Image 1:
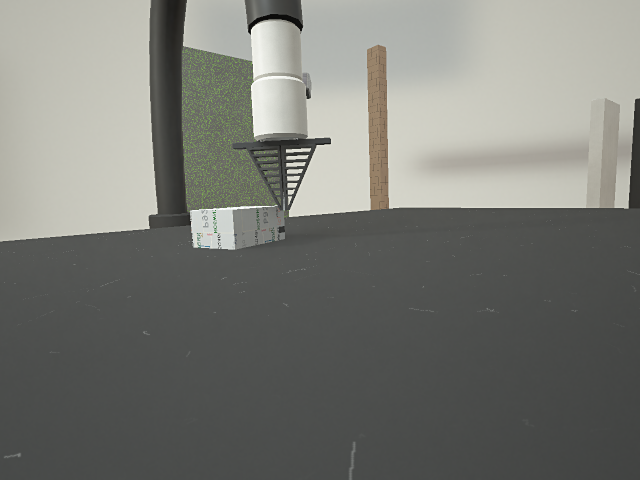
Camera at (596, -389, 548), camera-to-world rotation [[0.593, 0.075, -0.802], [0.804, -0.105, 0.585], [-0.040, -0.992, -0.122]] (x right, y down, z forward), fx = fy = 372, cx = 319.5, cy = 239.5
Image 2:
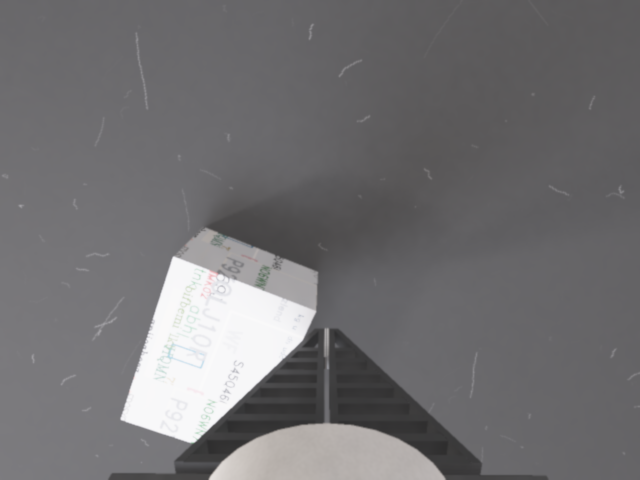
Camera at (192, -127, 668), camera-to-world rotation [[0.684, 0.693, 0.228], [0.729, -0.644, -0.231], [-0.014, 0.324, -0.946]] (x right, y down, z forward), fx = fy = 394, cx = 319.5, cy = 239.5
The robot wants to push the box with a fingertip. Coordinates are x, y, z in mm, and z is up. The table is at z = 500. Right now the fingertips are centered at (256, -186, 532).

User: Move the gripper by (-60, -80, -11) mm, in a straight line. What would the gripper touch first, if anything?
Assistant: The box

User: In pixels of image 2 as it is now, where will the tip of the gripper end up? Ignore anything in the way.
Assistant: (98, 341)
